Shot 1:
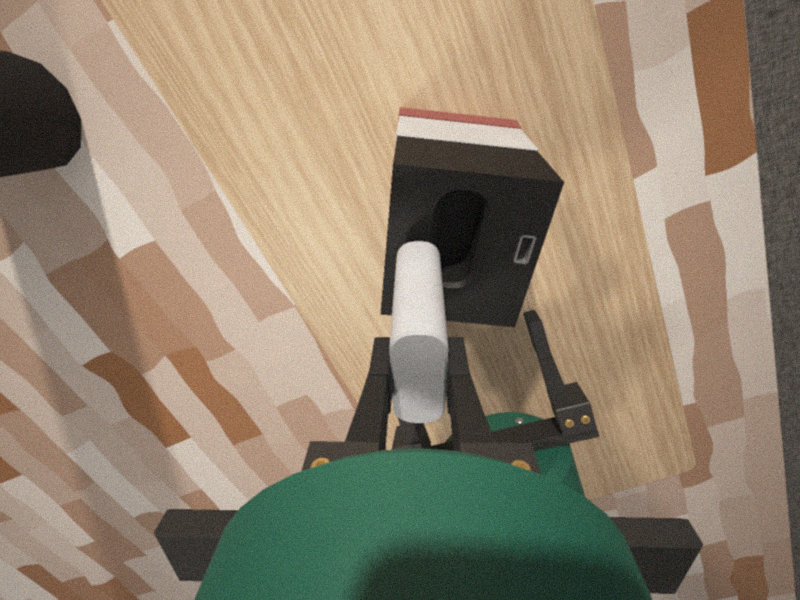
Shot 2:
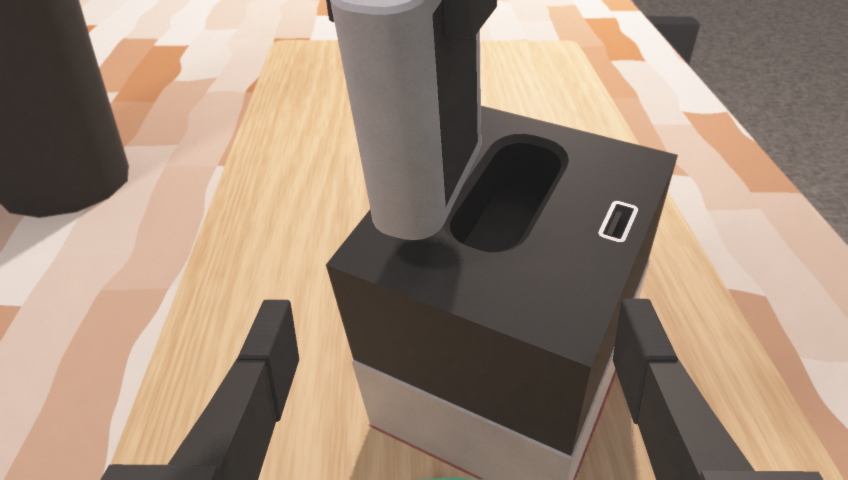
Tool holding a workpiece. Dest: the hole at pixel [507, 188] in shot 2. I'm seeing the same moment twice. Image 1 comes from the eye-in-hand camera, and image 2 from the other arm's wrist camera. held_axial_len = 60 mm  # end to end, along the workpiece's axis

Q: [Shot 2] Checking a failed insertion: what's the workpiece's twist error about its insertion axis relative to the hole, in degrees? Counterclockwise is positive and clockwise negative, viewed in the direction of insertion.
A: 7°

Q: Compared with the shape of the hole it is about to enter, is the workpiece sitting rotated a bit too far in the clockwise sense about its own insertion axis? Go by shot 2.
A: No

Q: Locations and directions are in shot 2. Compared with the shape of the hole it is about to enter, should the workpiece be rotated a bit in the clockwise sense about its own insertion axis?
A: Yes

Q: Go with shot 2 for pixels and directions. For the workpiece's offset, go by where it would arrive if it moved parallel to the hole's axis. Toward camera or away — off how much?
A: 8.2 mm toward the camera.

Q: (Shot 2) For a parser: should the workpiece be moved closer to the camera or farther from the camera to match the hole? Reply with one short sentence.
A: It should be moved farther from the camera.

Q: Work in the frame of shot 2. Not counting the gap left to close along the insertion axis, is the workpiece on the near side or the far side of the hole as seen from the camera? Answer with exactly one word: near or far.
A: near

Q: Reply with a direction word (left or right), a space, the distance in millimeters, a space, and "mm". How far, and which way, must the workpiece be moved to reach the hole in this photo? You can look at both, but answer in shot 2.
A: right 21.3 mm

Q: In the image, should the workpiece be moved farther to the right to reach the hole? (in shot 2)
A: Yes
